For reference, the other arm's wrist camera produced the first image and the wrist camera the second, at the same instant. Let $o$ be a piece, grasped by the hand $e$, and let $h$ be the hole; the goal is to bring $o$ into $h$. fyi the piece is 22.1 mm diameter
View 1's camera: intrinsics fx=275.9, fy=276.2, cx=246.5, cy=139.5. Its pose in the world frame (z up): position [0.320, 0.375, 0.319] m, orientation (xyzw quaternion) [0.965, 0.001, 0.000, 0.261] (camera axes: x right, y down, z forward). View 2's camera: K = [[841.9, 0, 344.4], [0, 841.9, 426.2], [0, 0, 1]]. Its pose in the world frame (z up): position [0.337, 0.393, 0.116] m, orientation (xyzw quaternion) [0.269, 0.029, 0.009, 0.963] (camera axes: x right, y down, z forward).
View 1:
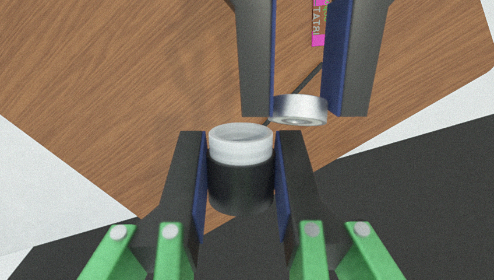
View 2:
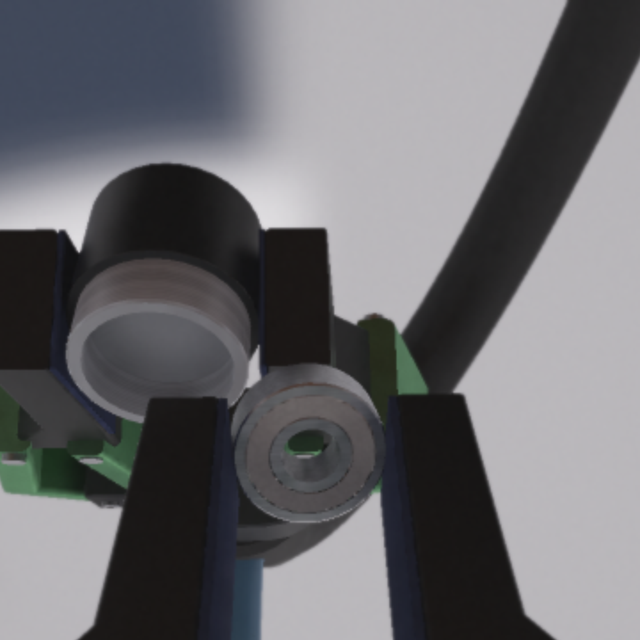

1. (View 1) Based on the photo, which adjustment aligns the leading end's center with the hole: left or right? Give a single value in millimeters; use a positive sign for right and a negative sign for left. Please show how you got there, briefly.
Leading end at (296, 121), hole at (240, 131)
Gap along the axis ≈ 6.5 mm
Pushed straight in, it lands at (295, 137)
Its miss has a component of 55.0 px right
Scale that way ≈ 2.49 px/mm
Offset = 55.0 / 2.49 = 22.1 mm
So: -22.1
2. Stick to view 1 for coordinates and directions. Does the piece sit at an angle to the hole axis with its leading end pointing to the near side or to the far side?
near side
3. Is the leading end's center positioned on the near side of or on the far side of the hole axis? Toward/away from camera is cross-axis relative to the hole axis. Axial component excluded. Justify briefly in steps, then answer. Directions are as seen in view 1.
View 1: leading end at (296, 121), hole at (240, 131)
View 2: leading end at (305, 432), hole at (158, 369)
Let g be the gap along the axis, d the offset away from view 1's camera, and s the offset to the right in view 1
s ≈ 22.0 mm
In view 1 it looks 3.7 mm out along the axis: 0.94 g + 0.33 d - 0.03 s = 3.7
In view 2 it looks 6.1 mm out along the axis: 0.72 g - 0.69 d - 0.1 s = 6.1
Solving: g = 6.5 mm, d = -5.3 mm
So: near side
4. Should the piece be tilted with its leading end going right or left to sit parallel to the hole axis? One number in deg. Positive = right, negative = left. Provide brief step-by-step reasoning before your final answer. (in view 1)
Leading end at (296, 121)
10 mm back along its center line: (298, 95)
If it were straight, that would be at (298, 95)
The difference has a component of 1.6 px right
At about 2.68 px/mm, that's 1.6 / 2.68 = 0.6 mm
Its tail end leans asin(0.6 / 10) = 3° that way, so its leading end points left
So: 3
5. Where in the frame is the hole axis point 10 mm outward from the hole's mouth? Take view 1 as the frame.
(240, 108)
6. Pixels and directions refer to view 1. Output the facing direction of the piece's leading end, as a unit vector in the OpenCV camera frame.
[-0.09, 0.99, -0.08]
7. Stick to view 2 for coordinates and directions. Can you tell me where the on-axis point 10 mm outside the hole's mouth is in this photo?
(151, 420)
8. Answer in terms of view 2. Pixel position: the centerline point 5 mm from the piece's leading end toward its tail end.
(308, 447)
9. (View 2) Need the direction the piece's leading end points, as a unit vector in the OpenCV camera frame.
[-0.15, -0.41, 0.90]
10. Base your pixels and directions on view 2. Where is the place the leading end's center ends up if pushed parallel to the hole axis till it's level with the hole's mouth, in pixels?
(304, 401)
